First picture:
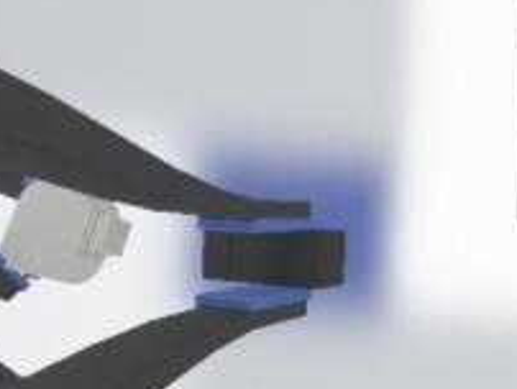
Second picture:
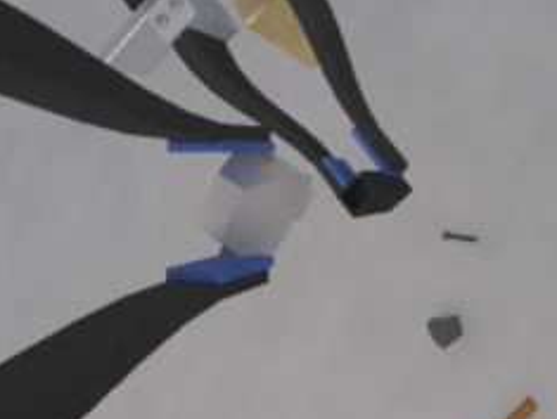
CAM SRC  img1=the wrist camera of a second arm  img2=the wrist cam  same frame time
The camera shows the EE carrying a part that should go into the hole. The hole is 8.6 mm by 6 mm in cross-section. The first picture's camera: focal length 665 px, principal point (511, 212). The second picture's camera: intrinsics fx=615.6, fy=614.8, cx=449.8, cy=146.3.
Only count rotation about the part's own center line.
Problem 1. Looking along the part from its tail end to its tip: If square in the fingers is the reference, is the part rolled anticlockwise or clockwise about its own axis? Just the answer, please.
clockwise
